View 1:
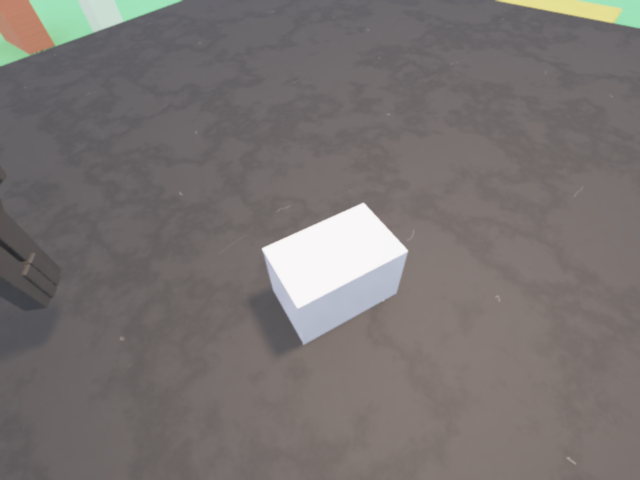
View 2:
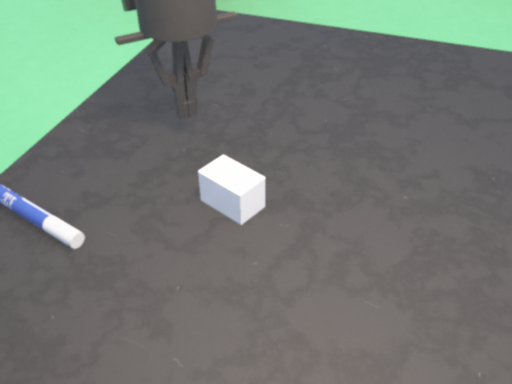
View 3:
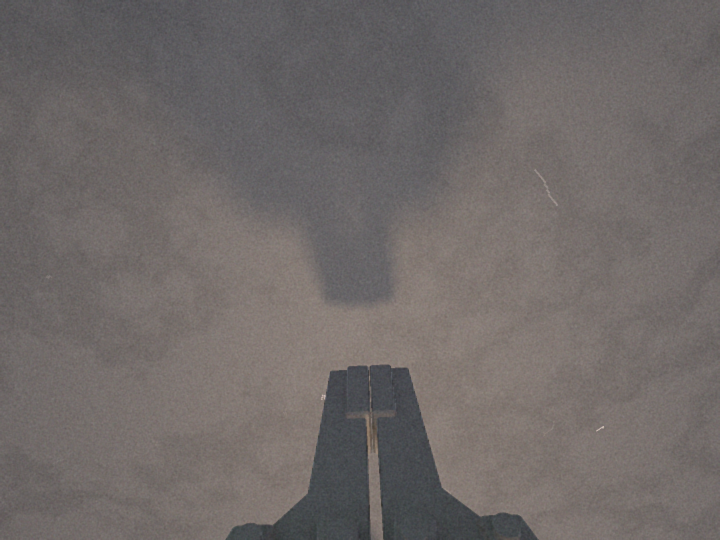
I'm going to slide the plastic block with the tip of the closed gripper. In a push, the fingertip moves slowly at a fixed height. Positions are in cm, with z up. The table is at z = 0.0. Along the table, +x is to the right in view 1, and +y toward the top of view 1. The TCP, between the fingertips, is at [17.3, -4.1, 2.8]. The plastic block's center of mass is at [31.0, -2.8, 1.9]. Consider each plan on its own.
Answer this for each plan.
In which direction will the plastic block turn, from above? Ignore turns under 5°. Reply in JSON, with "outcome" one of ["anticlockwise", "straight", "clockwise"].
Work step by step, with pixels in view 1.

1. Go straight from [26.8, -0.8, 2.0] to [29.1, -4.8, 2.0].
Center of mass: [334, 272]
Path: [255, 240] to [294, 307]
Looking along the push, its line passes 2.6 cm right of the center of mass.
Pushing on the right turns it counterclockwise.
Answer: {"outcome": "anticlockwise"}

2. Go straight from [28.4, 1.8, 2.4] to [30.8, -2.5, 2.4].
Center of mass: [334, 272]
Path: [286, 201] to [330, 262]
The line of the push goes through the center of mass.
That leaves almost no lever to turn it.
Answer: {"outcome": "straight"}
